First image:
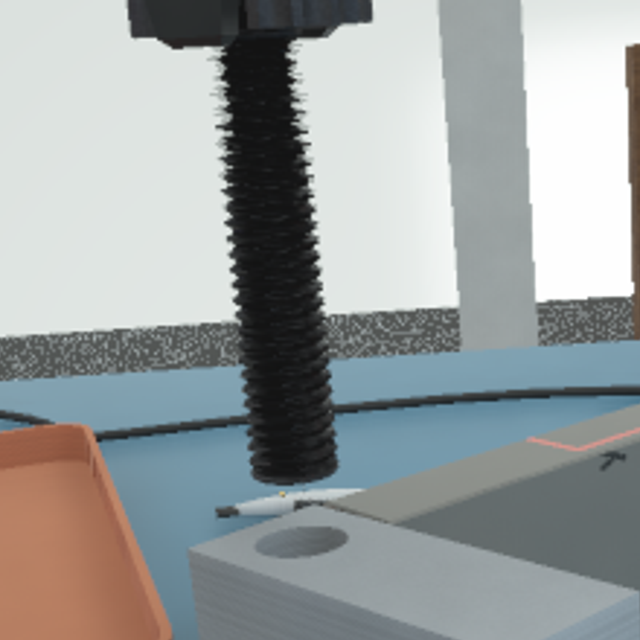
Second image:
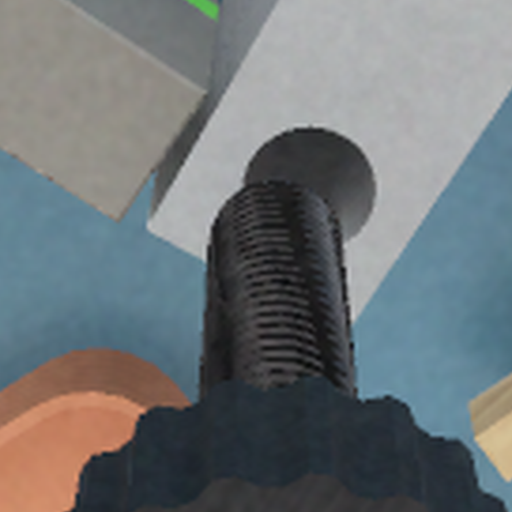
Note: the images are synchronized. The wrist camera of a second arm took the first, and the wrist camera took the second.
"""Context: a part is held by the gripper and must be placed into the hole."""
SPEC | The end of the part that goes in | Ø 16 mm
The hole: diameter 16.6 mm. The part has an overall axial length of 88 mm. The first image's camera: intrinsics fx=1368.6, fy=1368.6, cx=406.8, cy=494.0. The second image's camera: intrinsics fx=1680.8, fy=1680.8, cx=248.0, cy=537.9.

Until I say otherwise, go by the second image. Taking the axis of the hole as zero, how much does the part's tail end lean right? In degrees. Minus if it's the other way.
1

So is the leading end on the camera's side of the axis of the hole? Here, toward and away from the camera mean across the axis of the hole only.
no

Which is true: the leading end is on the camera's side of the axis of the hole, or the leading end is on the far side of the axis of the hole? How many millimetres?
far side, 1.4 mm

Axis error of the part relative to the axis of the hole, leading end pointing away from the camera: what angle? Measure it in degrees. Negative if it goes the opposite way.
1

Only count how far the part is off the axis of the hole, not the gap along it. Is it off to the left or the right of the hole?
left

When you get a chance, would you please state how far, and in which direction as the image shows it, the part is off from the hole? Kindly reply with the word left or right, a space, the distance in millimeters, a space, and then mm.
left 4.1 mm
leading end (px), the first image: [295, 472]
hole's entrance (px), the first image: [301, 541]
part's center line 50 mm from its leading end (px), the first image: [267, 182]
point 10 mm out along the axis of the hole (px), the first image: [295, 487]
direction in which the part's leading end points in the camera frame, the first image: [0.06, 0.95, 0.32]
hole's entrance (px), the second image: [309, 191]
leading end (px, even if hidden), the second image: [275, 240]
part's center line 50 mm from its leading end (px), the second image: [279, 445]
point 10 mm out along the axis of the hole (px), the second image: [310, 223]
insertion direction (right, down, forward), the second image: [0.02, -0.55, 0.84]
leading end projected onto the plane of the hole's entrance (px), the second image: [275, 203]
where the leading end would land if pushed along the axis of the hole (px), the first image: [301, 533]
